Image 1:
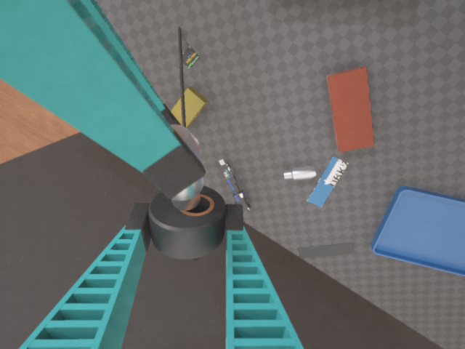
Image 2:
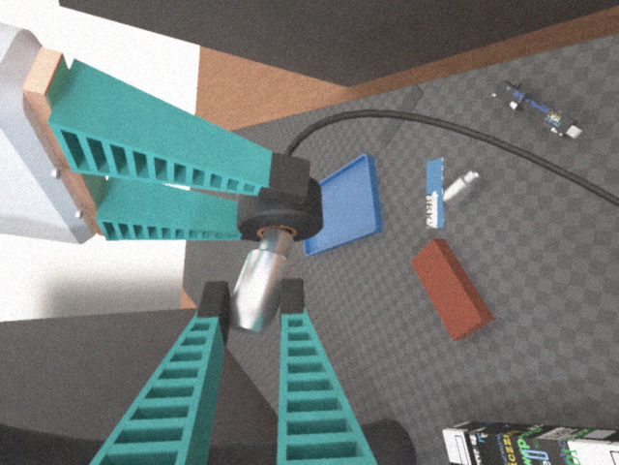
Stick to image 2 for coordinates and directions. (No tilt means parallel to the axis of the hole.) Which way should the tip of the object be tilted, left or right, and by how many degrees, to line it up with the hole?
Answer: Left, 18.4 degrees
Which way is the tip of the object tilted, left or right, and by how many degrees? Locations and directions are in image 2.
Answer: Right, 18.4 degrees
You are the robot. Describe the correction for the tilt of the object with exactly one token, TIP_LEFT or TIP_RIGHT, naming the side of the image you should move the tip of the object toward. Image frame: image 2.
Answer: TIP_LEFT
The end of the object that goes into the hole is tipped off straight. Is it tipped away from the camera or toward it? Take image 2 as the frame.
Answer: away
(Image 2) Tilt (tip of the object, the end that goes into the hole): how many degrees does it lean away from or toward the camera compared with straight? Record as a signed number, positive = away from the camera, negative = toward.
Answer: 7.7°
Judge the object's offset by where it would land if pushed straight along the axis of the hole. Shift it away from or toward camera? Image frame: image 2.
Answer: Away
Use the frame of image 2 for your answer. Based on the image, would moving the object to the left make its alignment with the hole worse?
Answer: No
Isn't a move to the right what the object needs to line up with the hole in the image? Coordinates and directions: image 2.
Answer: No
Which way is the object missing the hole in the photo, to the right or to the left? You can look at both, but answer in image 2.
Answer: It's missing it to the right.
